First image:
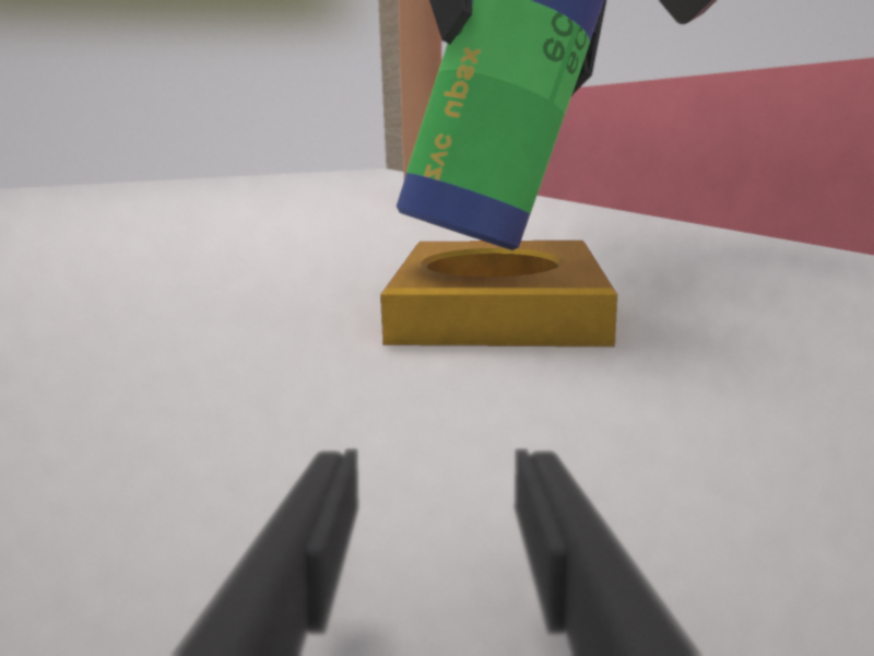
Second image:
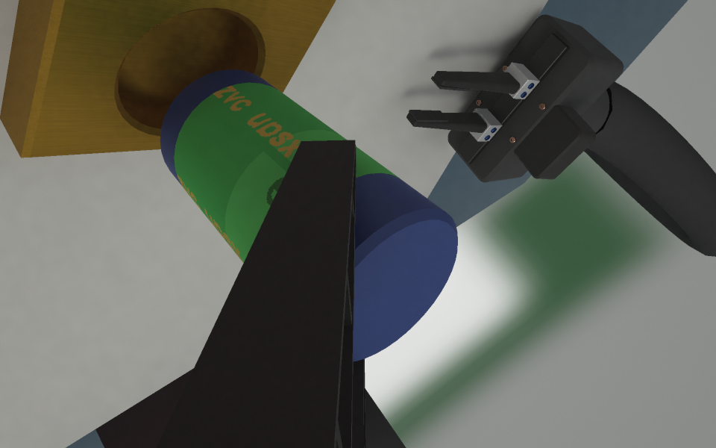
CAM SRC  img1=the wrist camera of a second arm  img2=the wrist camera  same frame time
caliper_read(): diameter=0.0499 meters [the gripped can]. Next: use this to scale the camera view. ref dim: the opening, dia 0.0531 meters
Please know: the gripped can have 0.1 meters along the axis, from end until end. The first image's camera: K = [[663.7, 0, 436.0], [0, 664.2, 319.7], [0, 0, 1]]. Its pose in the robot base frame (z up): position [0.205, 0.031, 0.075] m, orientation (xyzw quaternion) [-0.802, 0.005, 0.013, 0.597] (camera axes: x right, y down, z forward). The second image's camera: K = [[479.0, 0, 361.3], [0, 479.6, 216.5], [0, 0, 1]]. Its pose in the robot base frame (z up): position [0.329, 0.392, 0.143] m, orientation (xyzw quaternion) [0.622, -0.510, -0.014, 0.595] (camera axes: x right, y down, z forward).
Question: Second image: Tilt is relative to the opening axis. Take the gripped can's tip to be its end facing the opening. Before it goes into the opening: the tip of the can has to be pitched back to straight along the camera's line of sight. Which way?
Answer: Toward the lens
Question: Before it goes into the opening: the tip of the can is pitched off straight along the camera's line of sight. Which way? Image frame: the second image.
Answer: Away from the lens
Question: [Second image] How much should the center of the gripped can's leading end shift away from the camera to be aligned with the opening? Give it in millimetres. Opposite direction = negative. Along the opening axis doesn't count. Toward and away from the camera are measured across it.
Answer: -16.7
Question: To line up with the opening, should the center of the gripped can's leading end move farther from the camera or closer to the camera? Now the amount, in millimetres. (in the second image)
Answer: closer, 16.7 mm
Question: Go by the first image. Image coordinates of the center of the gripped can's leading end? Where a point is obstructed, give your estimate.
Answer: (455, 231)
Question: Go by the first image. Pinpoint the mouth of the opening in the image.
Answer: (491, 261)
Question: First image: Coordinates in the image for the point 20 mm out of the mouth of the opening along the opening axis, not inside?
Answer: (491, 211)
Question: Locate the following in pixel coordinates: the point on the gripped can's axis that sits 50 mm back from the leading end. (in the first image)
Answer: (498, 104)
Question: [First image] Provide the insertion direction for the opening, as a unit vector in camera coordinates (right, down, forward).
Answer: [0.03, 0.96, 0.29]
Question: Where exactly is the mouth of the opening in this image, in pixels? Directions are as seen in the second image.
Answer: (196, 78)
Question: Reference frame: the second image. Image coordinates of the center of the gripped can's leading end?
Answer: (224, 131)
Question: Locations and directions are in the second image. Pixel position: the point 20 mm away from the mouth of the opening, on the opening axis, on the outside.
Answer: (224, 117)
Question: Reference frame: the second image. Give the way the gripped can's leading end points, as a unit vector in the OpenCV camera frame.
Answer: [-0.61, -0.53, 0.59]
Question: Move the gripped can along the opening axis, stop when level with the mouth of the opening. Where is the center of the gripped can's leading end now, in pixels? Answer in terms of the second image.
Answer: (207, 107)
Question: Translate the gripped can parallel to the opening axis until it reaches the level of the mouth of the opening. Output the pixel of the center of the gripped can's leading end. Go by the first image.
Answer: (456, 266)
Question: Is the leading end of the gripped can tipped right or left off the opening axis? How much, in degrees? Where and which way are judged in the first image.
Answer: left, 19.3°
